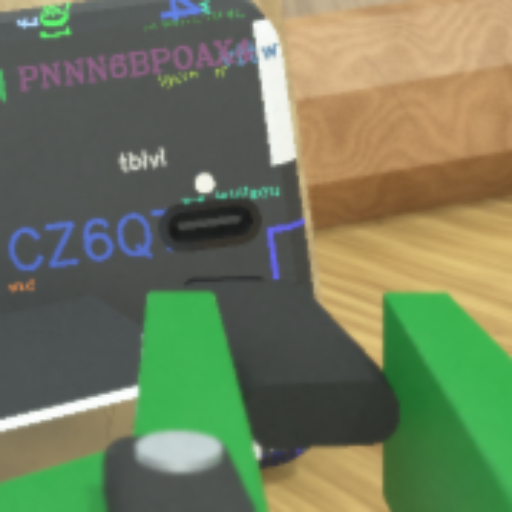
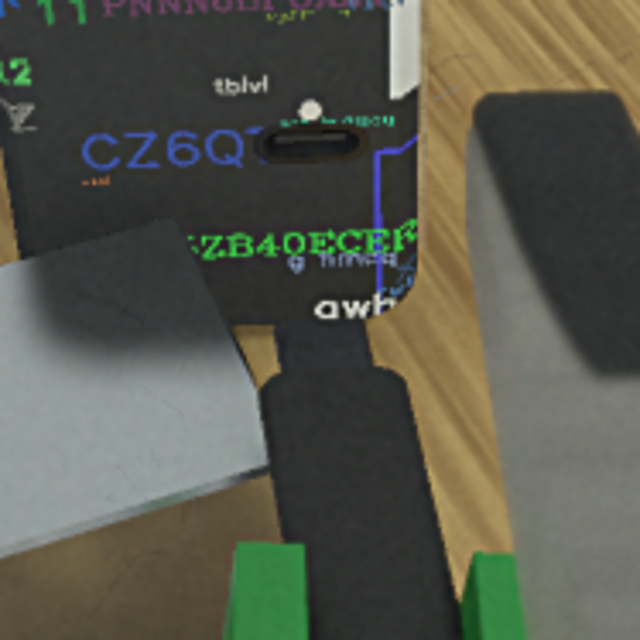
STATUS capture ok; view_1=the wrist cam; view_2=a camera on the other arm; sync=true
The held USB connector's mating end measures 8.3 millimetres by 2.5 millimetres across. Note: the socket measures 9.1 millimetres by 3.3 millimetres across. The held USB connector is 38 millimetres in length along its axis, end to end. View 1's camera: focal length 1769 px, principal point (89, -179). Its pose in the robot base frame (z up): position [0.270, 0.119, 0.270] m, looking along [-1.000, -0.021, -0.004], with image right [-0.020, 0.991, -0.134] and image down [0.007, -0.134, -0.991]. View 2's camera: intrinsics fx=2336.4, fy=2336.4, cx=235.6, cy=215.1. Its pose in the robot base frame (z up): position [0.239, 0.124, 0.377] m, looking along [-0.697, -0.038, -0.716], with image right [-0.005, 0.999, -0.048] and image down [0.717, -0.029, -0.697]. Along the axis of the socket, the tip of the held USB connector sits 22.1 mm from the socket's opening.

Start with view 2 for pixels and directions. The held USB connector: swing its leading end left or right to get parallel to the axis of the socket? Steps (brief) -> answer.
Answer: Leading end at (318, 327)
30 mm back along its center line: (376, 607)
If it were straight, that would be at (330, 614)
The difference has a component of 46.4 px right
At about 12.78 px/mm, that's 46.4 / 12.78 = 3.6 mm
Its tail end leans asin(3.6 / 30) = 7° that way, so its leading end points left
Answer: right
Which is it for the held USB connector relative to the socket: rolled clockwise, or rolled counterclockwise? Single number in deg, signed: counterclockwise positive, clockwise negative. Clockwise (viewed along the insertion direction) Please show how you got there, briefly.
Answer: Across its leading end, its midline runs from (272, 328) to (364, 325)
Matched to the socket, that would run from (272, 333) to (365, 321)
So it's rolled about 8° clockwise
Answer: -8
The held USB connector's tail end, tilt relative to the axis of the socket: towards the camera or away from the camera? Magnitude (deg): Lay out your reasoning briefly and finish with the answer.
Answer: If it were straight, the held USB connector would be seen about 49° from end-on
It's seen about 48° from end-on
Its tail end leans 49 - 48 = 1° towards the camera, so its leading end points away from the camera
Answer: towards, 1°
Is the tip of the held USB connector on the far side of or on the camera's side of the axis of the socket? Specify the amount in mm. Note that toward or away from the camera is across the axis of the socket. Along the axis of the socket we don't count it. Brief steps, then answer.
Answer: View 2: leading end at (318, 327), socket at (311, 143)
View 1: leading end at (225, 289), socket at (210, 224)
Let g be the gap along the axis, d the offset away from view 2's camera, and s the offset to the right in view 2
s ≈ 0.0 mm
In view 2 it looks 16.0 mm out along the axis: 0.7 g + 0.72 d = 16.0
In view 1 it looks 6.1 mm out along the axis: 0.23 g + 0.97 d + 0.1 s = 6.1
Solving: g = 21.7 mm, d = 1.1 mm
Answer: far side, 1.1 mm
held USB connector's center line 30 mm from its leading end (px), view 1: (298, 383)
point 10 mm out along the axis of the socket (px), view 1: (215, 247)
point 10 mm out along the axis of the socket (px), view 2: (314, 220)
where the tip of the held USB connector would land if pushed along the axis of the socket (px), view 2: (311, 151)
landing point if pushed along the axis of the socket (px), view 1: (211, 233)
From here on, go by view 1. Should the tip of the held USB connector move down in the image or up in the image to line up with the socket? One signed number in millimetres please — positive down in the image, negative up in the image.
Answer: -1.0
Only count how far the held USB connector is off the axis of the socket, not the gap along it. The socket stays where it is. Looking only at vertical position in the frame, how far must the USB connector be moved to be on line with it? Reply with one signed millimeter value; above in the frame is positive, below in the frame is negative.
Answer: +1.0 mm
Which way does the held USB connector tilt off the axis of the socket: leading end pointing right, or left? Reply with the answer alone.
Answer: left
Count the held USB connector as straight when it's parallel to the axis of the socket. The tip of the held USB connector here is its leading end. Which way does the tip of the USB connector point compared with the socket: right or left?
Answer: Left
